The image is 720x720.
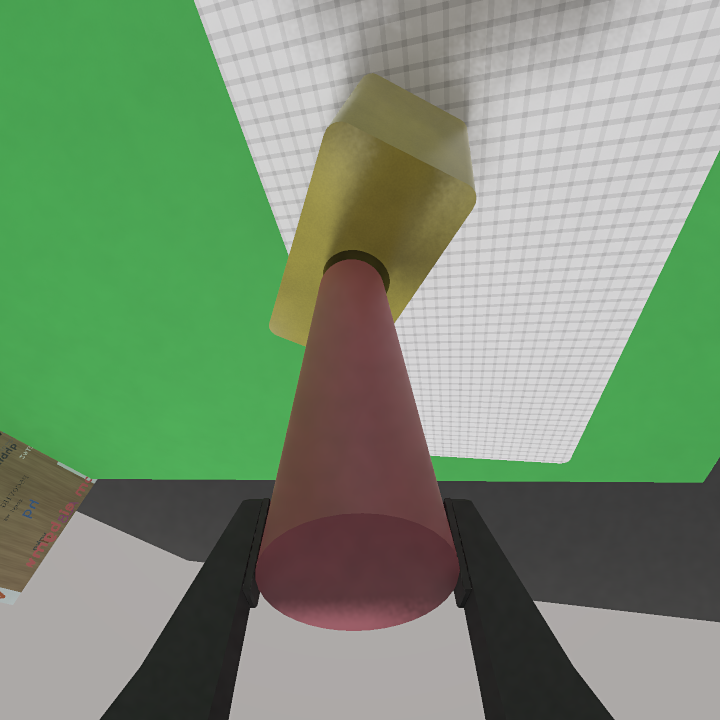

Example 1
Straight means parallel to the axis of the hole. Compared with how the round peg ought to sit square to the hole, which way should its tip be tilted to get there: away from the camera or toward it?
Toward it
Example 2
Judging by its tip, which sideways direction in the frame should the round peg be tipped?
Right
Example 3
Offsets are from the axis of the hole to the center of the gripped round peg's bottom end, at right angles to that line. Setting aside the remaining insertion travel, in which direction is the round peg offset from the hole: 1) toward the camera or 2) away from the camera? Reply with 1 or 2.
1
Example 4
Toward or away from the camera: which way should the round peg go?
Away from the camera
